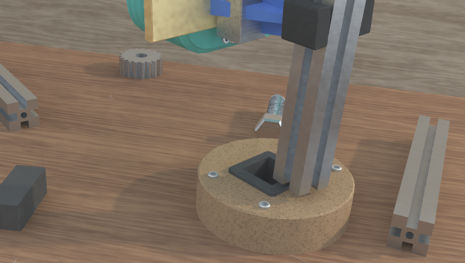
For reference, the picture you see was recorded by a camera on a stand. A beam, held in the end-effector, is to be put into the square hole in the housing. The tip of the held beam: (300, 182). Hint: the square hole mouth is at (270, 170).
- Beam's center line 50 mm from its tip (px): (316, 91)
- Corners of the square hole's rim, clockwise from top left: (242, 168), (269, 156), (298, 172), (271, 185)
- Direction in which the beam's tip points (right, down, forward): [-0.11, 0.90, 0.42]
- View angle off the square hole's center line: 61°
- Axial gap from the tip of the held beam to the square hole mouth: 2.2 mm
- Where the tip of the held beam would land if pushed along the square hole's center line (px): (299, 186)
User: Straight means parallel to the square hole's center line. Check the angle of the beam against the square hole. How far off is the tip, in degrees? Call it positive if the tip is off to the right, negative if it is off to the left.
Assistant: -2°
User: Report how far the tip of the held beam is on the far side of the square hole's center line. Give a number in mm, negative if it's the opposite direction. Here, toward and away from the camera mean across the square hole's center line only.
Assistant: -12.4
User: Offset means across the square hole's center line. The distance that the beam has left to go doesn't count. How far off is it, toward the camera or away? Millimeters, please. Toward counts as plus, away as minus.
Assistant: +12.4 mm
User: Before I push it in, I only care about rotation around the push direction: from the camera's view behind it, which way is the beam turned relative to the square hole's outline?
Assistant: Clockwise
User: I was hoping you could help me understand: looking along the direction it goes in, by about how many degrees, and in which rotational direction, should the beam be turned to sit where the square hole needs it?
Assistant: 8° counterclockwise
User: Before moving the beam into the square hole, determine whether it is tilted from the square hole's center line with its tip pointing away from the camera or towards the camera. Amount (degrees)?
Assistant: Towards, 2°
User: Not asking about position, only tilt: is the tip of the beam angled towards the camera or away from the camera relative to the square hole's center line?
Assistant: Towards
